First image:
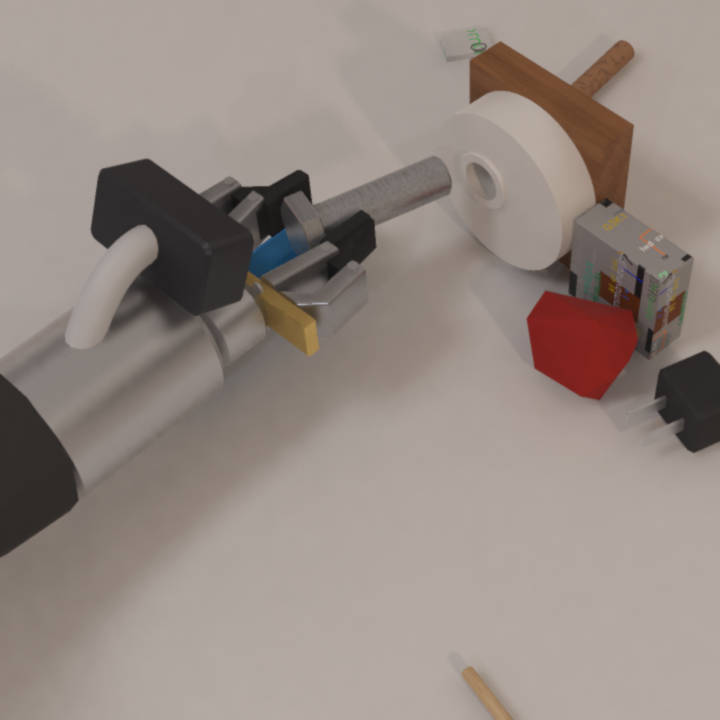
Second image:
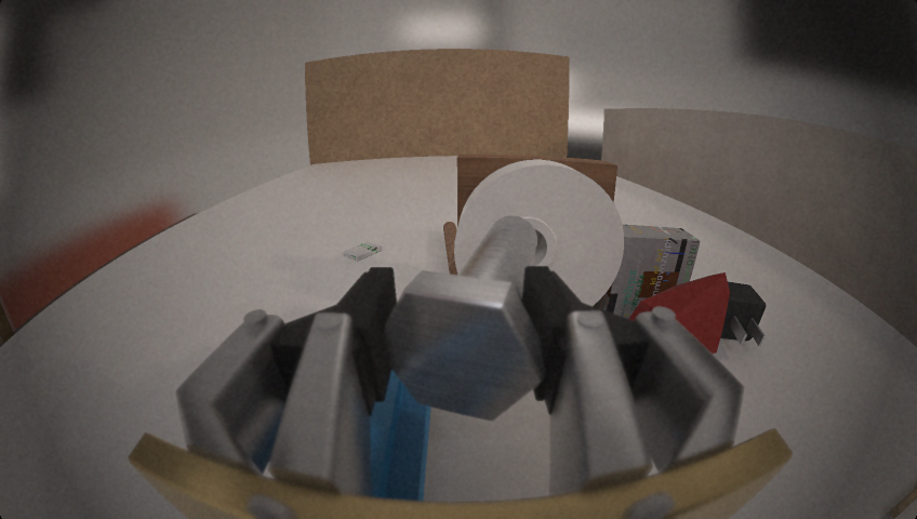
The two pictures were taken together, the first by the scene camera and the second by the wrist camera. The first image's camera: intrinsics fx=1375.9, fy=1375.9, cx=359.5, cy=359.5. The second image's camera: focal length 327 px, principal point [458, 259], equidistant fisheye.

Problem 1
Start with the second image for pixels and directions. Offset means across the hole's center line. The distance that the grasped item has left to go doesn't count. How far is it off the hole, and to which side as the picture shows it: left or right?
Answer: 3.5 mm to the left

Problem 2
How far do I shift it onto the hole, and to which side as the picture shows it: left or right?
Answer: 3.5 mm to the right

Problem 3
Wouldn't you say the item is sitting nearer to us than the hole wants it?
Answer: Yes

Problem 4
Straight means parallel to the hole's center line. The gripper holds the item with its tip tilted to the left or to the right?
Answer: The tip is tilted to the right.

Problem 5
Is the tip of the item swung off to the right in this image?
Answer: Yes.
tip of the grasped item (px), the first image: [443, 174]
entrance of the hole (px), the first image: [481, 181]
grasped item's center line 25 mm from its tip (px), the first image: [390, 196]
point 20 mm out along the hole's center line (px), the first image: [446, 204]
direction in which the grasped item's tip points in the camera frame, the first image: [0.89, -0.40, 0.24]
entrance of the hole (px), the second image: [525, 248]
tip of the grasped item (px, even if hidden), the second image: [513, 238]
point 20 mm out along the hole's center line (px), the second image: [531, 268]
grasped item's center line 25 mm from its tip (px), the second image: [500, 266]
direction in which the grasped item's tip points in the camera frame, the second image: [0.31, -0.39, 0.87]
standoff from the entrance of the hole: 15.5 mm
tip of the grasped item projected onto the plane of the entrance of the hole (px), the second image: [510, 225]
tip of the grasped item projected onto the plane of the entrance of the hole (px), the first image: [469, 156]

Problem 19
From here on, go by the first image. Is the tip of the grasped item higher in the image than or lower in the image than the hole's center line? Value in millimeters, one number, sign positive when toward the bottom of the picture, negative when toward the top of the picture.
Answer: -11.5
